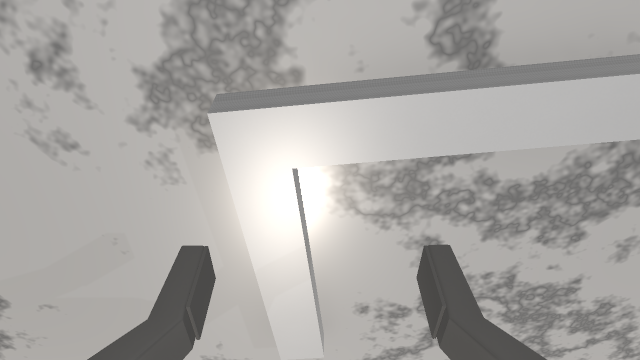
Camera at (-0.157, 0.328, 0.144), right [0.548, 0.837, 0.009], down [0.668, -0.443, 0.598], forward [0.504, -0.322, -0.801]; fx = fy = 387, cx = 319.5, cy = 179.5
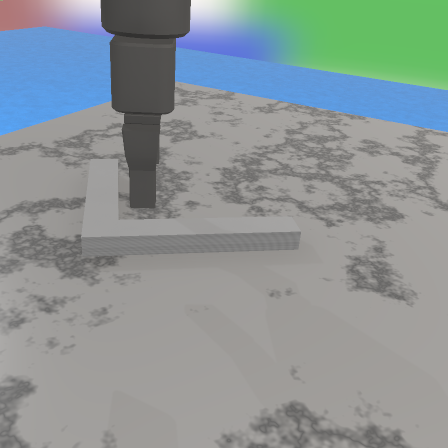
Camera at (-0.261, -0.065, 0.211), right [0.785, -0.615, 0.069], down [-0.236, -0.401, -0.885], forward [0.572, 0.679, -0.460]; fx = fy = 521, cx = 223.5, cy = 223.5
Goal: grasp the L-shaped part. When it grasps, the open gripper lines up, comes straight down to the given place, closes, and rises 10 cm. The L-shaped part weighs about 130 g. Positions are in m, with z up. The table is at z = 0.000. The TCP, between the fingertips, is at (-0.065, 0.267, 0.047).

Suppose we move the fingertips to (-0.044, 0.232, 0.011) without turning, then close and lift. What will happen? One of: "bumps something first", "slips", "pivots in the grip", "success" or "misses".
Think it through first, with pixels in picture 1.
Open fingertips: (204, 257) and (357, 256)
Their height above the table: 0.011 m
Way in: clear.
The fingers overlap it by 0.006 m from their tips.
Width at the pads: 0.028 m
Once gripped, the pads press on it about 5° from head-on.
Weight: about 130 g
Center of mass: (349, 201), 0.047 m horizontally from the middle of where it's gripped
The pads can hold that.
Answer: success

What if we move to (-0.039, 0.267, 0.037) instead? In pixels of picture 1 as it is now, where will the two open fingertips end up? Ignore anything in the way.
(260, 280) and (441, 279)

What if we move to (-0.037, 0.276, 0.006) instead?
(284, 223) and (443, 223)

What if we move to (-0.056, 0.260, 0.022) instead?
(226, 237) and (401, 236)

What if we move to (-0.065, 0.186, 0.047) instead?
(73, 331) and (249, 330)

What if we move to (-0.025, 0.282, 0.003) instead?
(308, 228) and (462, 227)

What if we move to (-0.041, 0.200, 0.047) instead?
(139, 346) and (307, 345)
